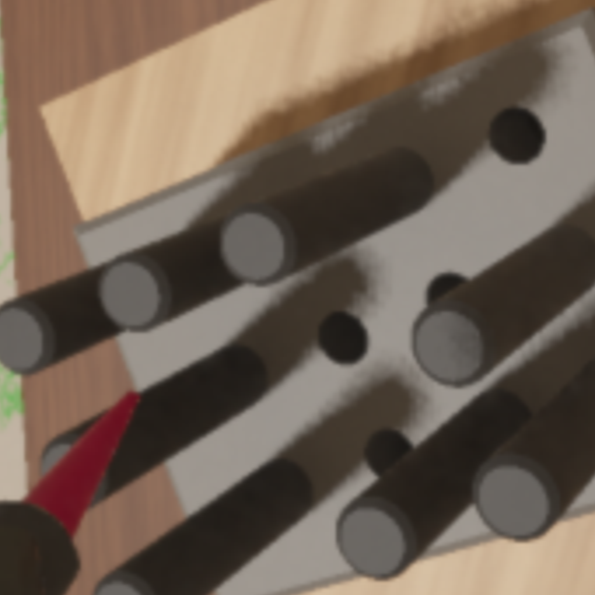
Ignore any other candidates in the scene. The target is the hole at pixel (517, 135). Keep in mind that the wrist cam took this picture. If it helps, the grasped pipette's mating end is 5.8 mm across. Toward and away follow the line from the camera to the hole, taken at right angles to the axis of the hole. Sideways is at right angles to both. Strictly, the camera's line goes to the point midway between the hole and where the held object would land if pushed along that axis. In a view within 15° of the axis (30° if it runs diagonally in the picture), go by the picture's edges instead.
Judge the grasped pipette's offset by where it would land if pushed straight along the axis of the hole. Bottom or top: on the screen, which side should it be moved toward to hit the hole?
top

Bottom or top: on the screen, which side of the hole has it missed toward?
bottom

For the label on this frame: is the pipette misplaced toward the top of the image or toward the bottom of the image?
Bottom

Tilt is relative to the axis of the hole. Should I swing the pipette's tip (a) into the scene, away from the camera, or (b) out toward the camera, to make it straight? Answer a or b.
a

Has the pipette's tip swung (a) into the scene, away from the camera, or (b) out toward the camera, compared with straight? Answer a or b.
b

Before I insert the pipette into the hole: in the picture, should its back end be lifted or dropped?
Lifted

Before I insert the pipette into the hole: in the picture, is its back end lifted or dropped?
Dropped

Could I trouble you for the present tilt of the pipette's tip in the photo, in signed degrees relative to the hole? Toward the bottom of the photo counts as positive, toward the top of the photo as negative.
-20.4°

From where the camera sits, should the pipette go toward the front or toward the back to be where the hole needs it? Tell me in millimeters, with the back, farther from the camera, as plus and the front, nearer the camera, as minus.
-15 mm

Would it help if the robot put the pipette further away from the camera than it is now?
No
